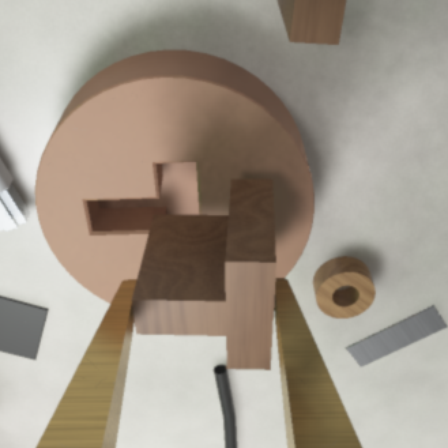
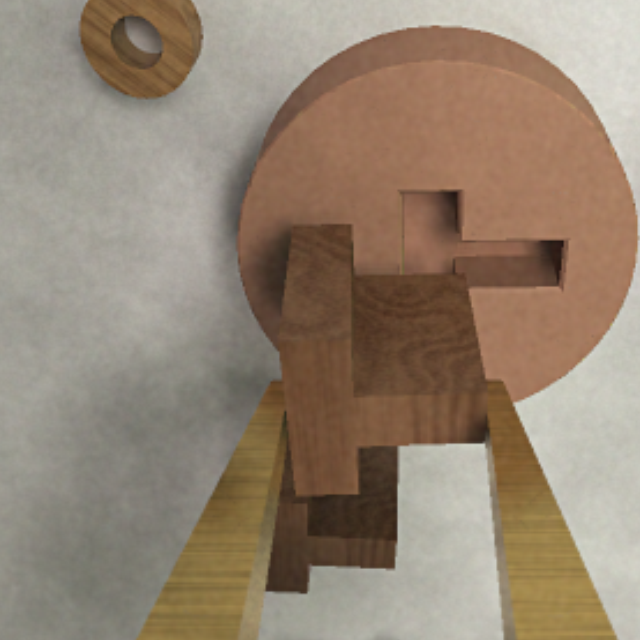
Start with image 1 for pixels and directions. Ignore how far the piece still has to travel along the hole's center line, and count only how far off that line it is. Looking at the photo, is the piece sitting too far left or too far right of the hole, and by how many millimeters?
Too far right, 24 mm

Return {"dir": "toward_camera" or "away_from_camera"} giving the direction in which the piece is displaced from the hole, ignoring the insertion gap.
{"dir": "toward_camera"}

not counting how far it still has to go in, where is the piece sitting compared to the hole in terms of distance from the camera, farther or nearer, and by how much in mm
nearer, 5 mm

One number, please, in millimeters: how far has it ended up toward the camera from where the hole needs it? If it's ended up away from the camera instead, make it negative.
+5 mm

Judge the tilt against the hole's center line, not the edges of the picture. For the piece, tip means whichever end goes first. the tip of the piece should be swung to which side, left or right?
left

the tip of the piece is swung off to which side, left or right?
right
